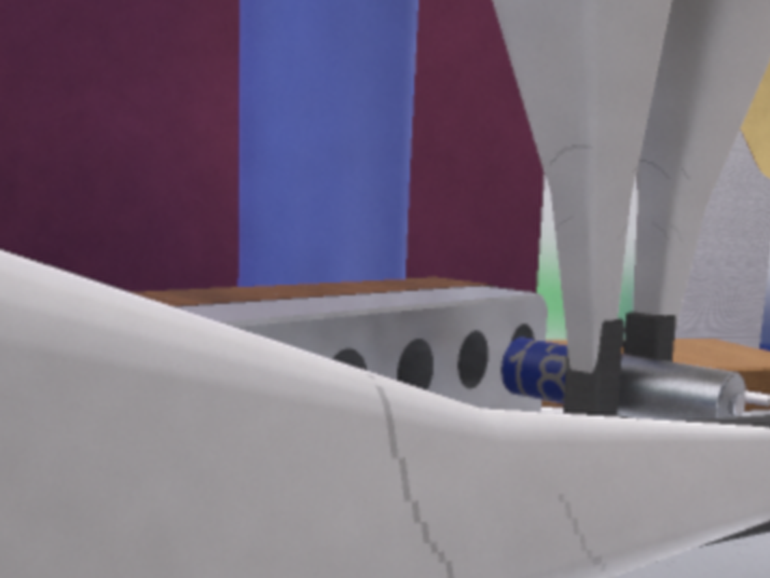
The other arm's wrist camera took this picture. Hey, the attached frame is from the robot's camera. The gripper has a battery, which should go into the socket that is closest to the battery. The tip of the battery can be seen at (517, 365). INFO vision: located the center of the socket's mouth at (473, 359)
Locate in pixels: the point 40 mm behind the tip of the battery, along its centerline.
(710, 400)
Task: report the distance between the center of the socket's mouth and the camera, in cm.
19.9 cm
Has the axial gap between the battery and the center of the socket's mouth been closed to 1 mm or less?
No
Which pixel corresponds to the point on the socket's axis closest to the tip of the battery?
(516, 366)
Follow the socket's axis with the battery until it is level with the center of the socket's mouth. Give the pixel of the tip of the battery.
(474, 359)
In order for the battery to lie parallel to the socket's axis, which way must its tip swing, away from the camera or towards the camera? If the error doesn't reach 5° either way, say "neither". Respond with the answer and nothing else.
Towards
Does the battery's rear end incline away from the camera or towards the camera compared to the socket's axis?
Towards
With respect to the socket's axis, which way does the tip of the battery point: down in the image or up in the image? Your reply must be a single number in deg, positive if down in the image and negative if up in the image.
-1
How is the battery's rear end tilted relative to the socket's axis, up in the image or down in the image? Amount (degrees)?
Down, 1°
